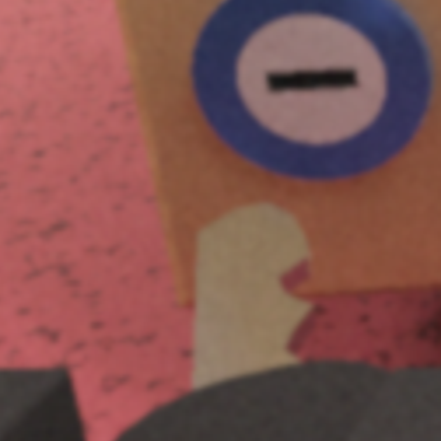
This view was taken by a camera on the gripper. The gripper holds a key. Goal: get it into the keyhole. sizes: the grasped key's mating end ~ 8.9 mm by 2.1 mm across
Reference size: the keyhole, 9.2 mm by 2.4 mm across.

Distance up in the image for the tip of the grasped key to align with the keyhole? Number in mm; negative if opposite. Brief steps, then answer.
Tip at (254, 215), keyhole at (312, 80)
Gap along the axis ≈ 24.2 mm
Pushed straight in, it lands at (326, 103)
Its miss has a component of 24.3 px down in the image
Scale that way ≈ 8.59 px/mm
Offset = 24.3 / 8.59 = 2.8 mm
Answer: 2.8
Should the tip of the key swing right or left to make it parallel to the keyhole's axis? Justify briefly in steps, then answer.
Tip at (254, 215)
30 mm back along its center line: (260, 400)
If it were straight, that would be at (124, 415)
The difference has a component of 127.6 px right
At about 14.13 px/mm, that's 127.6 / 14.13 = 9.0 mm
Its rear end leans asin(9.0 / 30) = 17° that way, so its tip points left
Answer: right
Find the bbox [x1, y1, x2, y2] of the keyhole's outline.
[264, 67, 359, 92]
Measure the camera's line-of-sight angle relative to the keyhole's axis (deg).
29 degrees
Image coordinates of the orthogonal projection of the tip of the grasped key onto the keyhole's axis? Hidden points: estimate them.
(237, 188)
